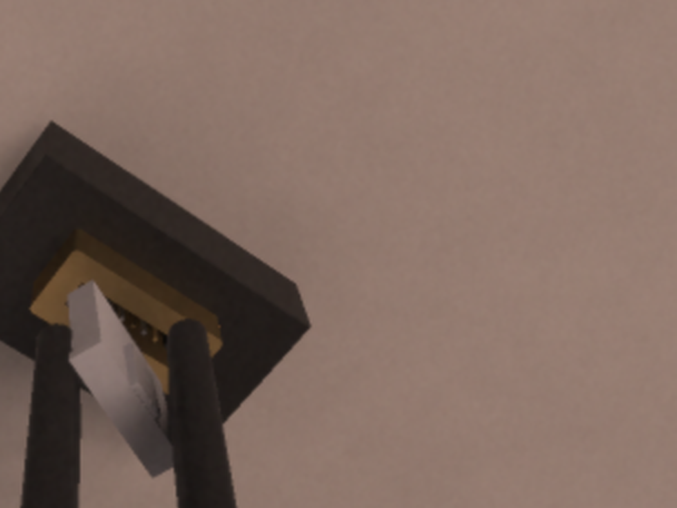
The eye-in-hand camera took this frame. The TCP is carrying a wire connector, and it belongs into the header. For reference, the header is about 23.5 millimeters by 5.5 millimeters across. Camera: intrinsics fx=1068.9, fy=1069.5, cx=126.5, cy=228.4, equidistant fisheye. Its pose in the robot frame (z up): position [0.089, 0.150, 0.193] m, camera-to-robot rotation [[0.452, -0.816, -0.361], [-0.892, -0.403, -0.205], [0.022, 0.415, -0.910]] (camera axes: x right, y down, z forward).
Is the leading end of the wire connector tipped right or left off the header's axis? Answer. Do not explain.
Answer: left

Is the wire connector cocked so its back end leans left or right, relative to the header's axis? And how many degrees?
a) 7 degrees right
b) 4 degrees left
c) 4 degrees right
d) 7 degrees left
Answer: c

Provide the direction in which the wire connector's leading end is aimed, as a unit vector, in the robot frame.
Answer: [-0.11, 0.01, -0.99]

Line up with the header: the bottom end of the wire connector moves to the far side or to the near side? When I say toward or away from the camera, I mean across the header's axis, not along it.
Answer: far side

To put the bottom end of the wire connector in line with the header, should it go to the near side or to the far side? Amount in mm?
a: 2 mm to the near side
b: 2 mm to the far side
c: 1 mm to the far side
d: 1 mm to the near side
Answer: b

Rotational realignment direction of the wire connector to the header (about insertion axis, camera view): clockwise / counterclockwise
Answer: counterclockwise

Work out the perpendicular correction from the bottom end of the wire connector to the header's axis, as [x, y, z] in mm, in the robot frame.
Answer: [-0.5, -2.8, 0.0]

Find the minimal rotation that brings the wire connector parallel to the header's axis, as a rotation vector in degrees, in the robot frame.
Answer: [-1, -6, 0]

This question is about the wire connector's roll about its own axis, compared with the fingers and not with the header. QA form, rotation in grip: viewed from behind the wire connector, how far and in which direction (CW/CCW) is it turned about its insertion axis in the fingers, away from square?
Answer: 29° CCW

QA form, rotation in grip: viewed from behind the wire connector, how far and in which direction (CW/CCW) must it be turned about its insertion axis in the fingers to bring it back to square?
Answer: 29° CW

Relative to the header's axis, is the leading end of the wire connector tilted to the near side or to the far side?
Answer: far side

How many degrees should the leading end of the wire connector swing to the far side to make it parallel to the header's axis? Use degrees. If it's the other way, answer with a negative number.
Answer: -5
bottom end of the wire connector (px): (114,338)
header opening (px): (127,326)
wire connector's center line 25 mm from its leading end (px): (126,408)
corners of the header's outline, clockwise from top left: (82,281), (188,348), (170,369), (64,304)
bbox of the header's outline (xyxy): [64, 281, 188, 369]
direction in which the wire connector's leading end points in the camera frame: [-0.08, -0.33, 0.94]

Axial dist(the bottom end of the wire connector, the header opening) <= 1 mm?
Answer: no
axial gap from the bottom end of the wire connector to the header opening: 7 mm
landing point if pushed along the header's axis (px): (114,318)
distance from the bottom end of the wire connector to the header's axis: 3 mm
